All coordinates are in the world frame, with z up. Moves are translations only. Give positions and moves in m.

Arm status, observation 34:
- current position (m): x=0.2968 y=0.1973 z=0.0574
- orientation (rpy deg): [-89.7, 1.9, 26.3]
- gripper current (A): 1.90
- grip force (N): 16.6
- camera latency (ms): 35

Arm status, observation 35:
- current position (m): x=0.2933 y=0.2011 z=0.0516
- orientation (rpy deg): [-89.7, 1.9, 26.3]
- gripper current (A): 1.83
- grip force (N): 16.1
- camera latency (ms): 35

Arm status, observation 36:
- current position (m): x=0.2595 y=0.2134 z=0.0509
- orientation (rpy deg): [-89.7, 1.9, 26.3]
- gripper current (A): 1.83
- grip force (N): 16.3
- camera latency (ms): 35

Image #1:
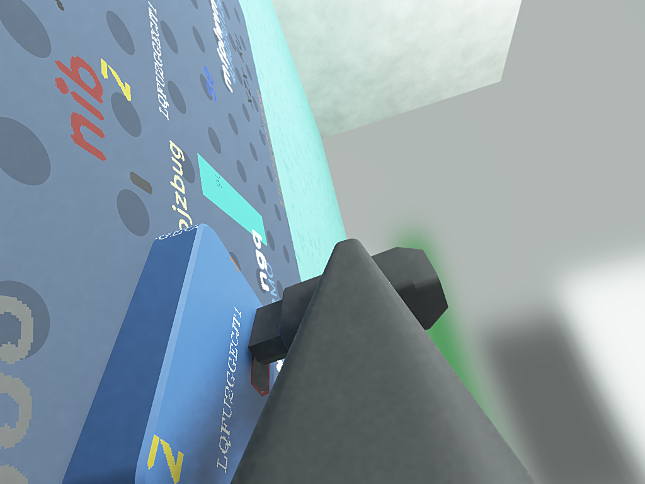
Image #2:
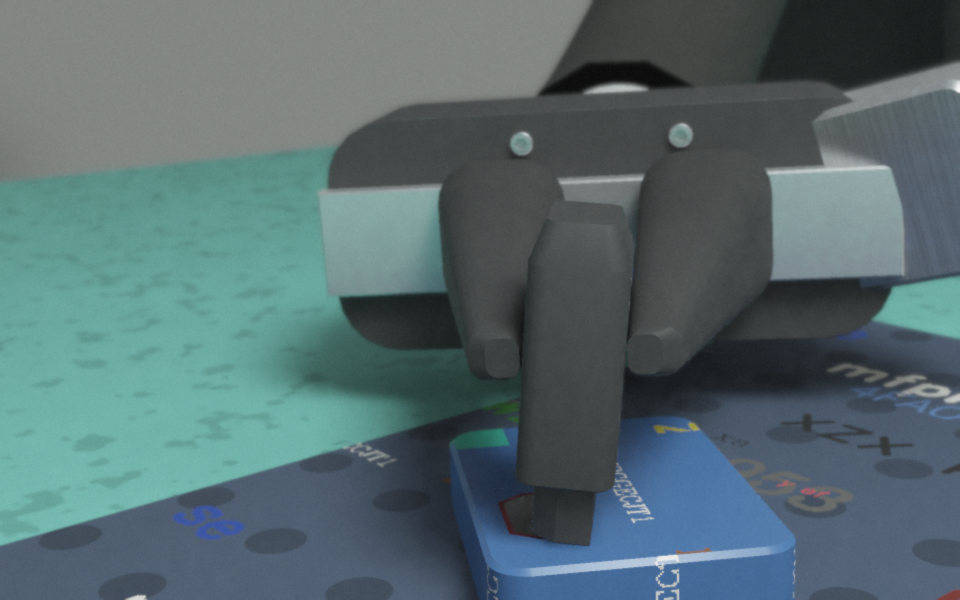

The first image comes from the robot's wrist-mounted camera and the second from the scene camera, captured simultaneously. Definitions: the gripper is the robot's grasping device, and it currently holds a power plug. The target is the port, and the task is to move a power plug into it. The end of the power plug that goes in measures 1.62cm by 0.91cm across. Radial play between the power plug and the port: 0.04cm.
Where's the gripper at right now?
x=0.2595 y=0.2134 z=0.0509
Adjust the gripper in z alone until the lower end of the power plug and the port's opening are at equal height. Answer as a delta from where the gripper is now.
x=0.0000 y=0.0000 z=-0.0006
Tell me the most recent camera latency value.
35 ms
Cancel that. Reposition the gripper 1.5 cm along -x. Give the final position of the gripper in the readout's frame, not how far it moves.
x=0.2445 y=0.2134 z=0.0509
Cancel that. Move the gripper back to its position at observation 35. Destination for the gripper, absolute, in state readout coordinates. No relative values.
x=0.2933 y=0.2011 z=0.0516
